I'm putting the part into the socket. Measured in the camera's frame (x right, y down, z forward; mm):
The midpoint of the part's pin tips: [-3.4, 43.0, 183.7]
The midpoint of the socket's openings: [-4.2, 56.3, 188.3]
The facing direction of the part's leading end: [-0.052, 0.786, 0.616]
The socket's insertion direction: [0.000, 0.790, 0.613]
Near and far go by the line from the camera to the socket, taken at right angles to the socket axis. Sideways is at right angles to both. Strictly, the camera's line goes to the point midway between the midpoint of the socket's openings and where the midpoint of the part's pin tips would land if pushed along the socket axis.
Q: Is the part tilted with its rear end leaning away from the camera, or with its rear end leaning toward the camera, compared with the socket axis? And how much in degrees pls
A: 0 degrees
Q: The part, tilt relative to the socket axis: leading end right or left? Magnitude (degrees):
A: Left, 3 degrees
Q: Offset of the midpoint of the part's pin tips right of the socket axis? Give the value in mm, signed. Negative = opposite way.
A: 0.9
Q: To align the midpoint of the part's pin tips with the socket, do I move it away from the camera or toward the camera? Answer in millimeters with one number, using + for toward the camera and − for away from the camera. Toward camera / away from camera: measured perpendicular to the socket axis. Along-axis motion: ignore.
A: 4.4
